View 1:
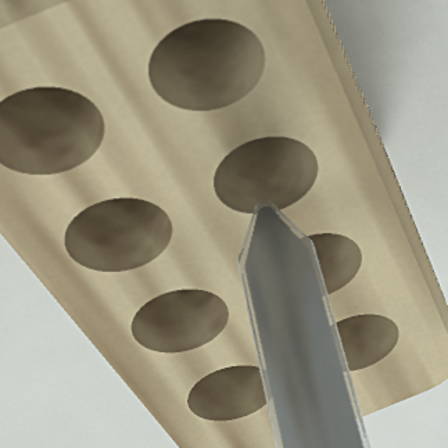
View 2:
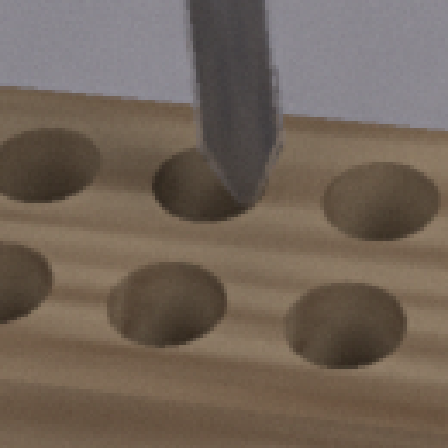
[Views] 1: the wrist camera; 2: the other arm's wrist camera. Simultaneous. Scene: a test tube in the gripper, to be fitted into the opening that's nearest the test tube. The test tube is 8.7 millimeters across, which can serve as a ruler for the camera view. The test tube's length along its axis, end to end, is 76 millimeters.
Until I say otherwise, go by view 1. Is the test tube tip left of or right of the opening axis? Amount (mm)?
1.2 mm left
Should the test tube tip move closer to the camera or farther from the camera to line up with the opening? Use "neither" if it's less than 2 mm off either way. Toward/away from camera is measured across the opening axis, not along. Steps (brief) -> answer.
View 1: tip at [264, 207], opening at [266, 176]
View 2: tip at [247, 198], opening at [210, 182]
Let g be the gap along the axis, d the offset away from view 1's camera, and s the offset to the right in view 1
s ≈ -1.2 mm
In view 1 it looks 3.4 mm out along the axis: 0.71 g + 0.7 d = 3.4
In view 2 it looks -2.0 mm out along the axis: 0.75 g - 0.3 d + 0.59 s = -2.0
Solving: g = 0.2 mm, d = 4.7 mm
Final answer: Closer
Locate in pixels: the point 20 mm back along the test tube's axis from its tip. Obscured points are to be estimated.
[298, 345]
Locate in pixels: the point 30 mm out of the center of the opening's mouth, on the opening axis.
[327, 396]
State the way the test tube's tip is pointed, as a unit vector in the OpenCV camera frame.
[-0.24, -0.63, 0.74]
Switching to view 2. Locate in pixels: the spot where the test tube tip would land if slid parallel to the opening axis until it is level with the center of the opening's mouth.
[247, 199]
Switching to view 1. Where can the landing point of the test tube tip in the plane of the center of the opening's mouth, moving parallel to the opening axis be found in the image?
[264, 206]
